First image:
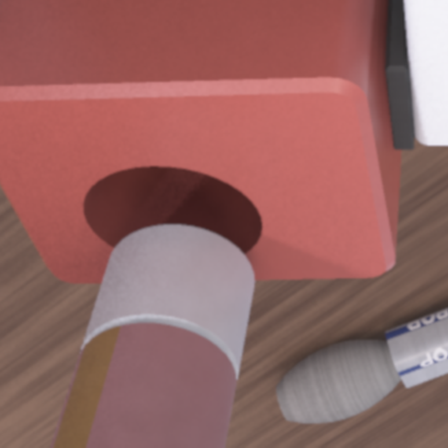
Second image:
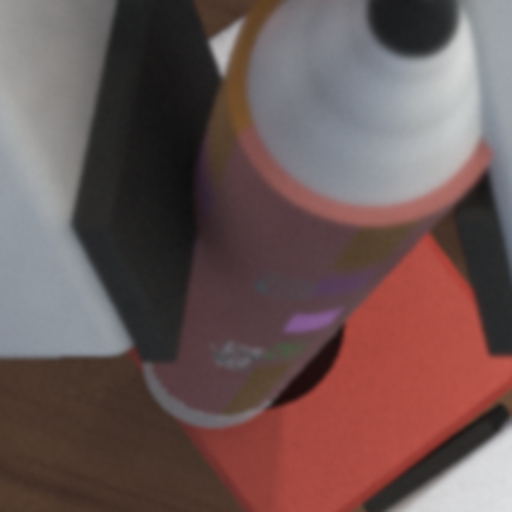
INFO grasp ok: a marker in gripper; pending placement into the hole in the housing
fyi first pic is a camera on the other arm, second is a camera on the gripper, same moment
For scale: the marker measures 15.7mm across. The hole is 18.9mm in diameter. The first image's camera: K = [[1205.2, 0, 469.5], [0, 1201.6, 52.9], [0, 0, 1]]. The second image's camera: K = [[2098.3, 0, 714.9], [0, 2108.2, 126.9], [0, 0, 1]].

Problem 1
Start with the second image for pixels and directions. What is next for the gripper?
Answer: Swing the marker's back end 9° left and 5° down in the image, pivoting on its leading end. Move the marker 4.4 mm right and 3.7 mm up in the image. Then push it straight in.
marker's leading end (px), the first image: [183, 269]
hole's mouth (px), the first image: [173, 219]
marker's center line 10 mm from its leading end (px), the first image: [165, 341]
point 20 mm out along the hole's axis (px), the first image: [137, 392]
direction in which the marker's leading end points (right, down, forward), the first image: [-0.01, -0.60, 0.80]
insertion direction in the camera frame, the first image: [0.01, -0.74, 0.68]
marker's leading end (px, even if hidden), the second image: [215, 356]
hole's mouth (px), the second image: [259, 324]
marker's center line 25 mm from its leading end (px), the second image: [233, 325]
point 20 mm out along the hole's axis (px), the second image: [243, 315]
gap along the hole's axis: 2.6 mm
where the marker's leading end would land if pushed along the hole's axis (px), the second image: [217, 357]
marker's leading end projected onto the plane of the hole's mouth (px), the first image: [187, 249]
